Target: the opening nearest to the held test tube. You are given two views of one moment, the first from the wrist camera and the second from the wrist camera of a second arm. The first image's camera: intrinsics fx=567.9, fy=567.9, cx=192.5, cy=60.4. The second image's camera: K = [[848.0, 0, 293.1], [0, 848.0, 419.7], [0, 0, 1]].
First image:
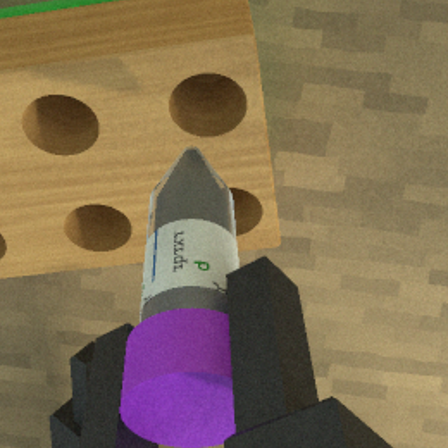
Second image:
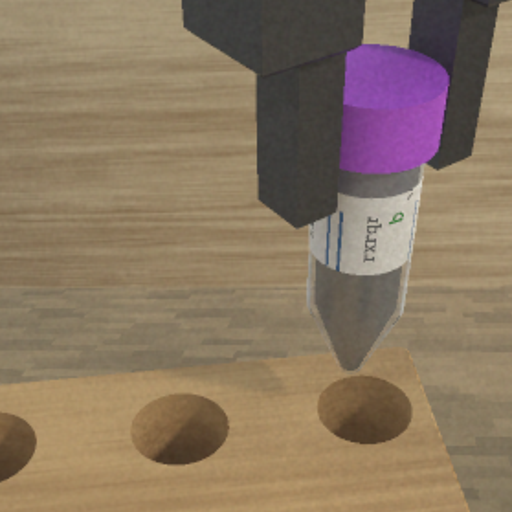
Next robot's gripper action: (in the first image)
Move the held test tube 6 mm right and 4 mm to the near side. Then slide it straight in.
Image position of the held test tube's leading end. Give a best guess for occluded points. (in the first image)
(191, 153)
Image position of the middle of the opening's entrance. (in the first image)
(208, 106)
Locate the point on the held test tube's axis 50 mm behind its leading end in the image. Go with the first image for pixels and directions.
(191, 298)
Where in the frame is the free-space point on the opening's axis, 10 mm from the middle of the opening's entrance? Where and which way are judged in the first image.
(208, 125)
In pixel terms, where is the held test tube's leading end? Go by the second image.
(349, 366)
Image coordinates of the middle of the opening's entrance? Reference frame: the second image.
(364, 408)
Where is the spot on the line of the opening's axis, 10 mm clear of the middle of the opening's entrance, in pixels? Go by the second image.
(367, 382)
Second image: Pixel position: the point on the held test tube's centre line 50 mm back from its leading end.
(365, 191)
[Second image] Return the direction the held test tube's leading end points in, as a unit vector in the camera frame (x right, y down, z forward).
[-0.02, 0.69, 0.73]
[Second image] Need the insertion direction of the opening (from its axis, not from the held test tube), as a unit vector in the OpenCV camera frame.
[-0.02, 0.69, 0.73]
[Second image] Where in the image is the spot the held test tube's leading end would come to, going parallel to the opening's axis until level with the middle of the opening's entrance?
(345, 418)
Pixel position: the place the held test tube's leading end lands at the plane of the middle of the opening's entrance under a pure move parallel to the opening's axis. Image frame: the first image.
(191, 115)
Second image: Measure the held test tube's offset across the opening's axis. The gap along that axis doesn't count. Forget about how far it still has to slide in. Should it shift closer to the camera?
No
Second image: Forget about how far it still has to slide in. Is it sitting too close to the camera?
Yes
